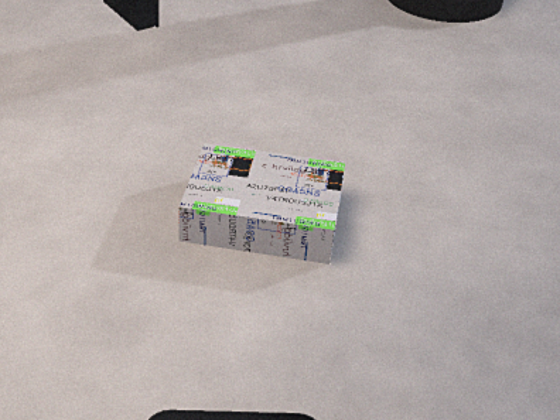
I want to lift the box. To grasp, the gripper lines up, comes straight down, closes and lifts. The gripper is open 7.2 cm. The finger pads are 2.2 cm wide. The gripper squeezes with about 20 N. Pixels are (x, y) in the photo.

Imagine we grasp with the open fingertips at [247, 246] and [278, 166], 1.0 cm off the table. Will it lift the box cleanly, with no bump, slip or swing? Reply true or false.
true
